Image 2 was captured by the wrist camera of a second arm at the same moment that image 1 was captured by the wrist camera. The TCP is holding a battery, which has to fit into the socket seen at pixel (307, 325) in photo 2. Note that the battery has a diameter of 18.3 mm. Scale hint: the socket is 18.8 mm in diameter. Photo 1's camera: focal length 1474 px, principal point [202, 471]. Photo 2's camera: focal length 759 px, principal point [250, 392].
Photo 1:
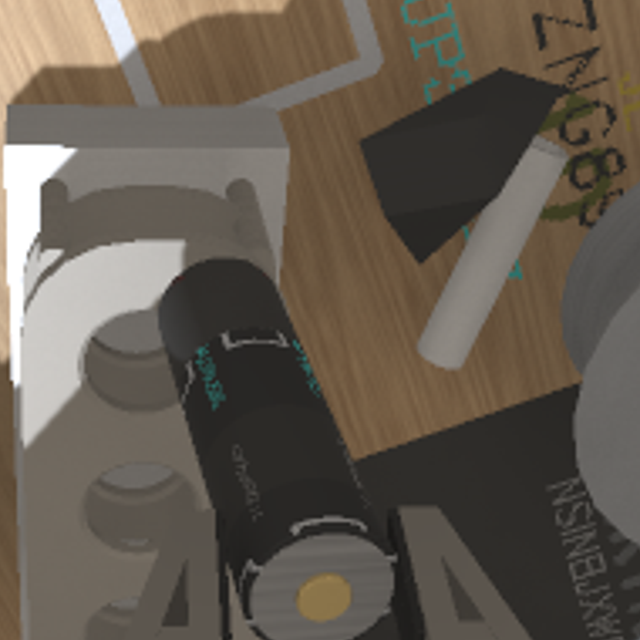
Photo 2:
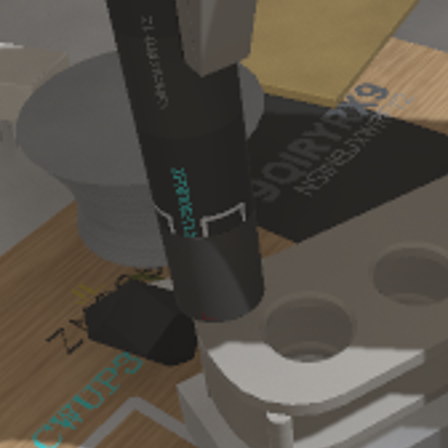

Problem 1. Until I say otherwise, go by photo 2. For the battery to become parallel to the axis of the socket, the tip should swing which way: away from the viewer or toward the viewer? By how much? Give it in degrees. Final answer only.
Away, 4°
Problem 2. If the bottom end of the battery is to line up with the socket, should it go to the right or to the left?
Right
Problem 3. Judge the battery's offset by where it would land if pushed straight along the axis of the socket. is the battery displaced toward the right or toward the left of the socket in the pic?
toward the left
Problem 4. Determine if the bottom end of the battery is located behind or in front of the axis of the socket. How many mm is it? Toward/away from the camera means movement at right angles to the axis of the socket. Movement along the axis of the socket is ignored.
Behind, 2.1 mm
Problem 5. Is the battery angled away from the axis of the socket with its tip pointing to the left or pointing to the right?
Right
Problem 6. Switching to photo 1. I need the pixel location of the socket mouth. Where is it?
[144, 366]
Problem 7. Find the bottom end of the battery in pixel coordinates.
[218, 312]
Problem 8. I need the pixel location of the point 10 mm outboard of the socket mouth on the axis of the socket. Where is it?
[147, 399]
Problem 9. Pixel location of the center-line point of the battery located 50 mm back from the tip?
[293, 513]
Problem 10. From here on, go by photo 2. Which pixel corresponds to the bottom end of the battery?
[220, 293]
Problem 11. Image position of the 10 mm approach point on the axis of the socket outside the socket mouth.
[307, 291]
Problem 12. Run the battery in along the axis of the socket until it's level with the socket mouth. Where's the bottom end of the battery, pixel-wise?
[225, 325]
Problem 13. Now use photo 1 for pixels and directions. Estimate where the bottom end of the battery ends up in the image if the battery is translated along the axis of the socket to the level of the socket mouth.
[212, 282]
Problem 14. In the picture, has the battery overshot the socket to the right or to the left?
It has overshot to the right.
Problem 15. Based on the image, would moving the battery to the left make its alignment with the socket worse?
No
